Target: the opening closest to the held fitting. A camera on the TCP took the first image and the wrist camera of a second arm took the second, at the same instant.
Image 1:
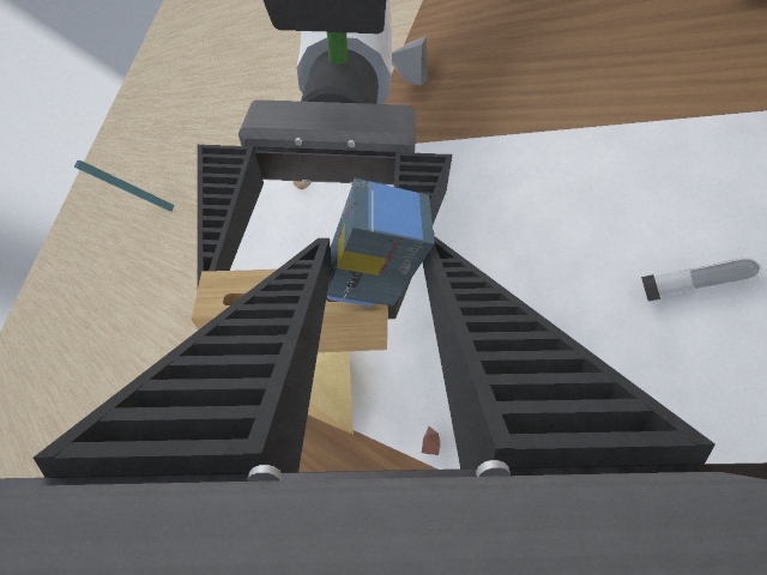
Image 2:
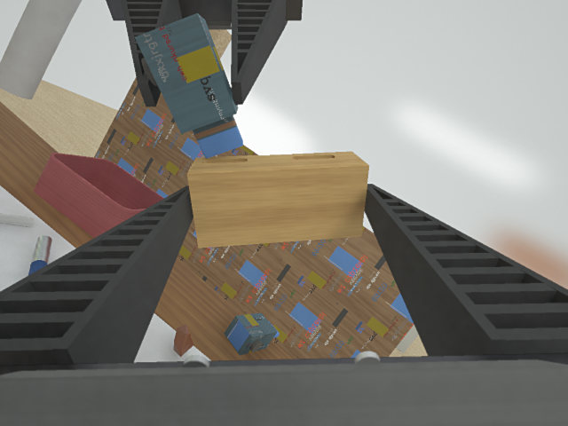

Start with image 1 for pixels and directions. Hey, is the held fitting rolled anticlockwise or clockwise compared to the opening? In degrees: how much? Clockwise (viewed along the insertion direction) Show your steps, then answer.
Across its leading end, its midline runs from (327, 294) to (372, 301)
Matched to the opening, that would run from (327, 295) to (372, 301)
So it's rolled about 2° clockwise
Answer: Clockwise, 2°
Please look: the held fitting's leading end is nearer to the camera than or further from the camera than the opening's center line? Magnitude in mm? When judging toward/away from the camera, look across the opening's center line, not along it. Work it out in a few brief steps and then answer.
Image 1: leading end at (350, 298), opening at (350, 295)
Image 2: leading end at (224, 151), opening at (225, 160)
Let g be the gap along the axis, d the offset away from image 1's camera, and s the offset to the right in image 1
s ≈ -0.3 mm
In image 1 it looks -1.4 mm out along the axis: 0.54 g + 0.84 d = -1.4
In image 2 it looks 5.2 mm out along the axis: 0.96 g - 0.27 d = 5.2
Solving: g = 4.2 mm, d = -4.4 mm
Answer: Nearer, 4.4 mm
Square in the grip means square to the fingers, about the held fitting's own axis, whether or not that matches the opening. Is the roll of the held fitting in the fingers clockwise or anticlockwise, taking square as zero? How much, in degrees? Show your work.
Across its leading end, its midline runs from (327, 294) to (372, 301)
Square in the fingers, that would run from (327, 294) to (372, 301)
So it's rolled about 0°
Answer: 0°
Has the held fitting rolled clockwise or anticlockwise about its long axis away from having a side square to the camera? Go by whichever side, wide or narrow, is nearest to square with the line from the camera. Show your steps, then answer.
Across its leading end, its midline runs from (327, 294) to (372, 301)
Square to the camera, that would run from (329, 288) to (371, 308)
So it's rolled about 21° anticlockwise
Answer: Anticlockwise
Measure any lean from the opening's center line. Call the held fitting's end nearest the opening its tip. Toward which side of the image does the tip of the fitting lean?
Left
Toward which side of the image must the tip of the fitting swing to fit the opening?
Right
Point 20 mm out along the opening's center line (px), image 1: (348, 270)
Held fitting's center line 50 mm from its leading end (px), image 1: (384, 228)
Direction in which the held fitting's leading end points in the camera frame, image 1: [-0.32, 0.53, 0.79]
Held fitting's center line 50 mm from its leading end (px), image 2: (182, 51)
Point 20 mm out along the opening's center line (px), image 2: (221, 122)
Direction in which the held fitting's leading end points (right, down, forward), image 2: [0.31, 0.84, 0.44]
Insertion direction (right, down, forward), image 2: [0.01, 0.90, 0.43]
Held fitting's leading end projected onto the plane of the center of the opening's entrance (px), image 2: (225, 158)
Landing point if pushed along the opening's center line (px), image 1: (351, 302)
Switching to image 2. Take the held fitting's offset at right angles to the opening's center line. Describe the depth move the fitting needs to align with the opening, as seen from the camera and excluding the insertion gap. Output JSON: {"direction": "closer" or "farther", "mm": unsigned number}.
{"direction": "closer", "mm": 4.3}
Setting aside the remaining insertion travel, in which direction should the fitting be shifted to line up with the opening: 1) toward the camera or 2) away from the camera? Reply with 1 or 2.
1
